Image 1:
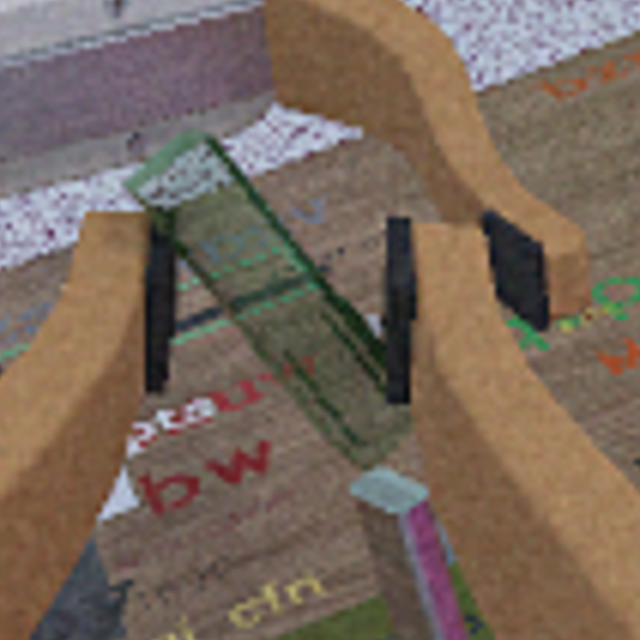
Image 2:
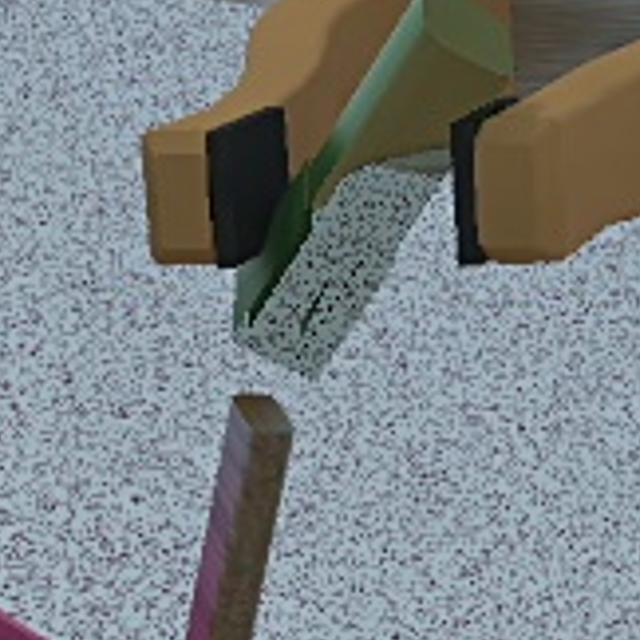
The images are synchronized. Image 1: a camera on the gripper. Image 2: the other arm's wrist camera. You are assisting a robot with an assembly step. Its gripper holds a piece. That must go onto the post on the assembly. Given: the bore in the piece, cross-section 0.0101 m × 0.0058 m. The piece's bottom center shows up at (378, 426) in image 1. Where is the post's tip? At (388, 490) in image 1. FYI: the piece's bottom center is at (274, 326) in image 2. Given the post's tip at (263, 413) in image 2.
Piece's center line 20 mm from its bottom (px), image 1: (265, 284)
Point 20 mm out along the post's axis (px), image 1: (341, 331)
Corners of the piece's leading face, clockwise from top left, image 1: (322, 438), (387, 379), (438, 412), (368, 476)
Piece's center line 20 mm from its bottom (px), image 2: (375, 170)
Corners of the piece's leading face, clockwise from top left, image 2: (234, 271), (317, 310), (316, 383), (229, 343)
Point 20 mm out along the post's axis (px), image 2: (300, 228)
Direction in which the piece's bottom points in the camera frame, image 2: [-0.43, 0.72, 0.55]
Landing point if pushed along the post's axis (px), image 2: (258, 406)
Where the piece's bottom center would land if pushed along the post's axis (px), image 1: (398, 495)
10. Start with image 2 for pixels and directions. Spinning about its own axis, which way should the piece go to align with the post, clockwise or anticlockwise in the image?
It should go anticlockwise.
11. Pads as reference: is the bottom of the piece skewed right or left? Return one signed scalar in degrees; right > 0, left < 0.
-38
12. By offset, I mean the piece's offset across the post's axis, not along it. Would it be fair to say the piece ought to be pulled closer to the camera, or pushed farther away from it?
pulled
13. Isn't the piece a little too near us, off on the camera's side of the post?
No
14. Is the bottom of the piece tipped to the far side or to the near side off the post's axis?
Far side
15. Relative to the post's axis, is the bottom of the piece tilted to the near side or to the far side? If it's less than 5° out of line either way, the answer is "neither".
Far side
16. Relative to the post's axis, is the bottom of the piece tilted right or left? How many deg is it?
Left, 19°
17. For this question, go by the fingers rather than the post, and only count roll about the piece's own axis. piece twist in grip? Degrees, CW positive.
-24°
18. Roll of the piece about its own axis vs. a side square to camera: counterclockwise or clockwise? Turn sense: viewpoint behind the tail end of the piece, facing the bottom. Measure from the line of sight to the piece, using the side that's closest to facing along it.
Counterclockwise
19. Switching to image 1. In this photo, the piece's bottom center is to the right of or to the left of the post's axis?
Right
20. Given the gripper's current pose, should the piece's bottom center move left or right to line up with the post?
Left
